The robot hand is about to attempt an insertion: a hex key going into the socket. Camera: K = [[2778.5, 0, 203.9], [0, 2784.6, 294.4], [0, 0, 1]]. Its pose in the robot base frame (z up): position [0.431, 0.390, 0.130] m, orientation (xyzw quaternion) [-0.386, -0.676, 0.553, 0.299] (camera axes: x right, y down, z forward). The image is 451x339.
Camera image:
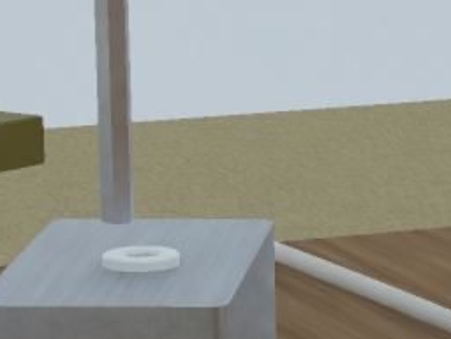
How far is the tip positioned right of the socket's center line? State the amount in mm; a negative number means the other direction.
-4
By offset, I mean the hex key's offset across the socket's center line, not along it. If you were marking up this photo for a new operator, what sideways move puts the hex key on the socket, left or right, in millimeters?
Right, 4 mm
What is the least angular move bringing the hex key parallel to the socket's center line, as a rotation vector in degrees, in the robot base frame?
[1, -2, 0]
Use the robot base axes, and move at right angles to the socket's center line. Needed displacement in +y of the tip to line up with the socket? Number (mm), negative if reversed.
8
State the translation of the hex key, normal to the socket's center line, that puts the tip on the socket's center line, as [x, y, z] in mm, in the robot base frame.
[5.0, 7.7, 0.0]
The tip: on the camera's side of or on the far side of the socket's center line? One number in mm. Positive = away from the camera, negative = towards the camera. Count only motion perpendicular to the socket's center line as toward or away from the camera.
8
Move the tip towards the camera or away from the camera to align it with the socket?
Towards
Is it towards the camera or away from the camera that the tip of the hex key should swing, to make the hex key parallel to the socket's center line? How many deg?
Towards, 2 degrees
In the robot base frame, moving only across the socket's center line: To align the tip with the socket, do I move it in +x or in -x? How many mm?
+x, 5 mm
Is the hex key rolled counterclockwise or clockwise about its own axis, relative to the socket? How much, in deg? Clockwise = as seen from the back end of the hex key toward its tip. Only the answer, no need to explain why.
Clockwise, 3 degrees
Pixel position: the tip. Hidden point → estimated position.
[118, 220]
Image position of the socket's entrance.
[140, 253]
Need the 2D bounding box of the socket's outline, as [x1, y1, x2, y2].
[123, 249, 157, 256]
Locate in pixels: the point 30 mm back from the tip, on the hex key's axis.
[112, 46]
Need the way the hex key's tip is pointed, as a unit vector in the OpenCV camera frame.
[0.02, 0.97, 0.25]
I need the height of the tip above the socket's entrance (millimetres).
4 mm
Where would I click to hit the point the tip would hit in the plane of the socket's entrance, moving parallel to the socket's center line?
[118, 244]
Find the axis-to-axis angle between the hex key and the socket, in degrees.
2 degrees
